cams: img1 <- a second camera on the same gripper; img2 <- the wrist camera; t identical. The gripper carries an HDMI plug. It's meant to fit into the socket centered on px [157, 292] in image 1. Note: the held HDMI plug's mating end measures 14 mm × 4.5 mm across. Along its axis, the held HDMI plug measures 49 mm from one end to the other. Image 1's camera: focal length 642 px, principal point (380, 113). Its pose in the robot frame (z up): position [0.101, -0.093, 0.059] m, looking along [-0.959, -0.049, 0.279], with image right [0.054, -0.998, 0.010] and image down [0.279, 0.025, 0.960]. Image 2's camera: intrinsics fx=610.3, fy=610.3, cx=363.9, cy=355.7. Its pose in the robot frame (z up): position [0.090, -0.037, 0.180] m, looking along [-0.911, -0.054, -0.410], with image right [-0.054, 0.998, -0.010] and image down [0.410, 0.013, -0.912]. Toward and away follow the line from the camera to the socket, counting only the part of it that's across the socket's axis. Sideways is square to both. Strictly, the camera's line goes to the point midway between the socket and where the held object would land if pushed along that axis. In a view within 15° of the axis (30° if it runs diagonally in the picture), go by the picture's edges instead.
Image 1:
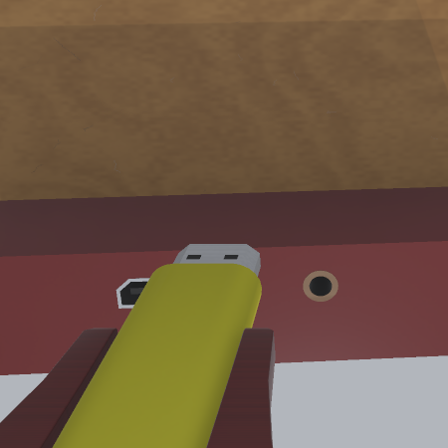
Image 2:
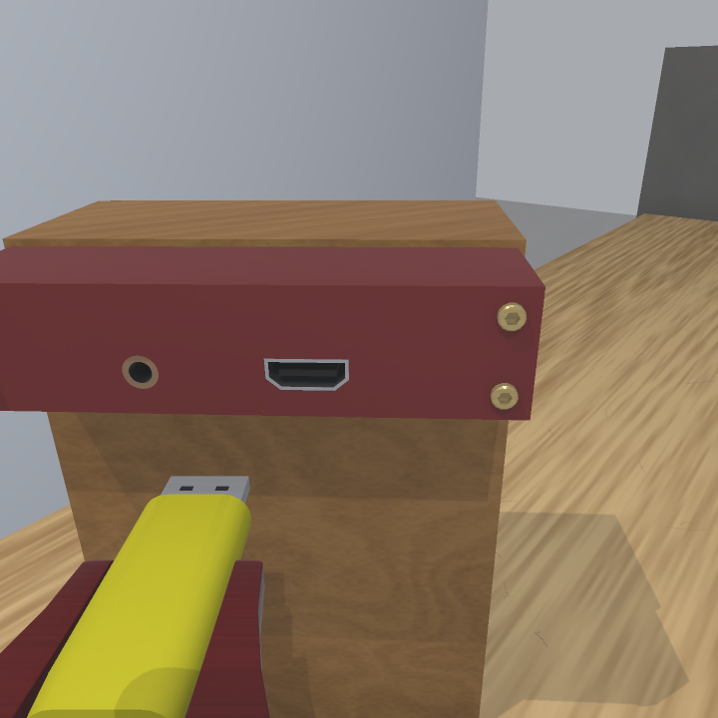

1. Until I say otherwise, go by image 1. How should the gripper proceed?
Swing the HDMI plug's back end 5 degrees closer to the camera, pivoting on its tip. Move the HDMI plug 7 mm left and 21 mm farther from the camera. Then guide it straight in.
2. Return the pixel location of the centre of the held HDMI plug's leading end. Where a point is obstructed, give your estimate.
(219, 254)
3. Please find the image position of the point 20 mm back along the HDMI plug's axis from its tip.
(187, 331)
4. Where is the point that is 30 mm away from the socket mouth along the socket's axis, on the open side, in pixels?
(104, 397)
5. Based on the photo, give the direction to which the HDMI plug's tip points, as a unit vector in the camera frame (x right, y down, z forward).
[0.00, -0.35, 0.94]
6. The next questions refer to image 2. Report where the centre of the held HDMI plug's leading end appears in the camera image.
(211, 486)
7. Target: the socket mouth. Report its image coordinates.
(306, 374)
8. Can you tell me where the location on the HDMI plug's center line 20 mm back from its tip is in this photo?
(180, 558)
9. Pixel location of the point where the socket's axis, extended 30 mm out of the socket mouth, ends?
(278, 464)
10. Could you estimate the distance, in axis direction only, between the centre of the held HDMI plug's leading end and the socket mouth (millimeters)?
15
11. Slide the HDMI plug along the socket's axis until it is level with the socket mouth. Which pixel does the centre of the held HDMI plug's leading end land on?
(231, 443)
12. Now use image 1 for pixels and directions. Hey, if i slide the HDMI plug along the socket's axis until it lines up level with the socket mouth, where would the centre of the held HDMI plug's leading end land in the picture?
(233, 218)
